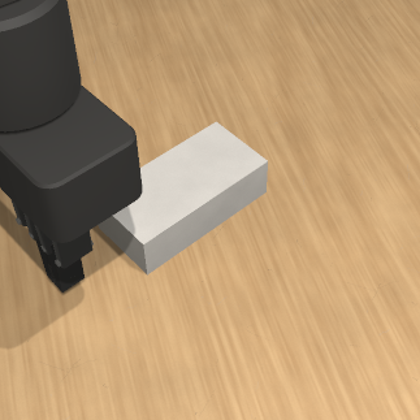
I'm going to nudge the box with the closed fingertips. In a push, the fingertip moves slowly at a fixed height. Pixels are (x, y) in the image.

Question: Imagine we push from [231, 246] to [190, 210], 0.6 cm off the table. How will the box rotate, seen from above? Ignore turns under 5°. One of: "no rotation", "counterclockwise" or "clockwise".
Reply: no rotation
